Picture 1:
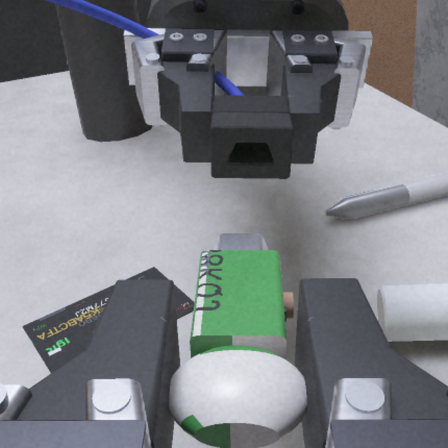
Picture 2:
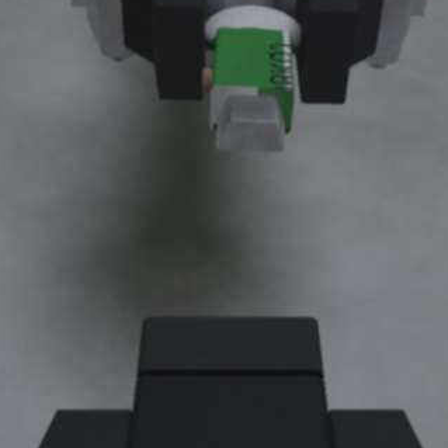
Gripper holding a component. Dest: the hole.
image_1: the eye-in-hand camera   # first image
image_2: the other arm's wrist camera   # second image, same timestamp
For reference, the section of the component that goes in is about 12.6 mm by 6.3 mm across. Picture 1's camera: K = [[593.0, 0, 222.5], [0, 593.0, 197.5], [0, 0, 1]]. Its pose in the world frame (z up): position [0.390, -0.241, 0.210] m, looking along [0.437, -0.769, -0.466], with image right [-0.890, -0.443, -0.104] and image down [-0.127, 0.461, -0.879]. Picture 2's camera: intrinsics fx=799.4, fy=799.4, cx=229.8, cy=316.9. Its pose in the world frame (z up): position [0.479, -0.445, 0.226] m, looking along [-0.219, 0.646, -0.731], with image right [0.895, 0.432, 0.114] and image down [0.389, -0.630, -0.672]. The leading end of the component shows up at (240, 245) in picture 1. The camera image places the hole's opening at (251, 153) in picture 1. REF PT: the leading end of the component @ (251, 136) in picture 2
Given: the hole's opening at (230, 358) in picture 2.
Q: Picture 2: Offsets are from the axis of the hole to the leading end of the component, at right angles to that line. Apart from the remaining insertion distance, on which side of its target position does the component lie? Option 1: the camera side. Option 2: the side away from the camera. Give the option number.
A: 1
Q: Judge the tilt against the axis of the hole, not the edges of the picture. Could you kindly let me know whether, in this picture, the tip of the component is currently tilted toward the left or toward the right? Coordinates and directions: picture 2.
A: The tip is tilted toward the left.
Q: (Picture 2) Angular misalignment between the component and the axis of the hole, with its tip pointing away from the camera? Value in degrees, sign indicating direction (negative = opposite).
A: +1
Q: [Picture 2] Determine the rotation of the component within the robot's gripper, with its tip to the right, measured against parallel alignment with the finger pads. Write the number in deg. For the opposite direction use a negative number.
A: -1
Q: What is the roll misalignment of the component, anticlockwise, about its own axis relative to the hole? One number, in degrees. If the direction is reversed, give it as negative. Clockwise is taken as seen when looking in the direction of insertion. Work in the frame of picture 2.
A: +2
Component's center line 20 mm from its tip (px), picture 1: (239, 309)
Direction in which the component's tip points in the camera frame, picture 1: [0.04, -0.50, 0.86]
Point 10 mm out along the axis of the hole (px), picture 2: (230, 308)
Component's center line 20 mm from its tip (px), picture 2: (252, 79)
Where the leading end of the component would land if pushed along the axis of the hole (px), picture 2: (258, 334)
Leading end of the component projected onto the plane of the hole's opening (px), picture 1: (238, 138)
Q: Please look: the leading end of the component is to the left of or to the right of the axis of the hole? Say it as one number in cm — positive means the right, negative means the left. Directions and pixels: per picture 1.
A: -0.3
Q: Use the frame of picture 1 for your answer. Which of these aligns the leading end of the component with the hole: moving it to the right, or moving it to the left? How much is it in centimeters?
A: 0.3 cm right
